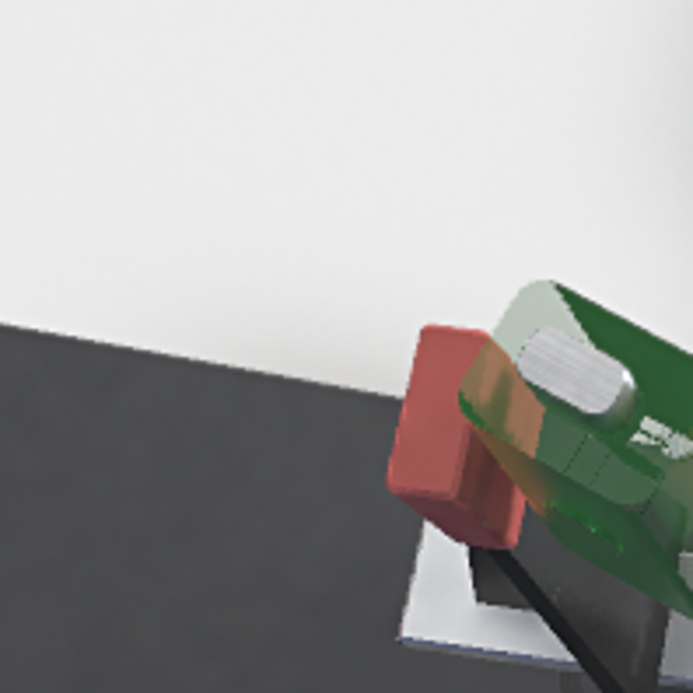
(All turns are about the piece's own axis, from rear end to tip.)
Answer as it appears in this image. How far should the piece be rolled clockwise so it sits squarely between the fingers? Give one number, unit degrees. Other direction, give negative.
-20.4
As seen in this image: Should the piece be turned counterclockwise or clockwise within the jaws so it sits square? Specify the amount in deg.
counterclockwise, 20.4°
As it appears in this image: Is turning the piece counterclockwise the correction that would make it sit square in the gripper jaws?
yes
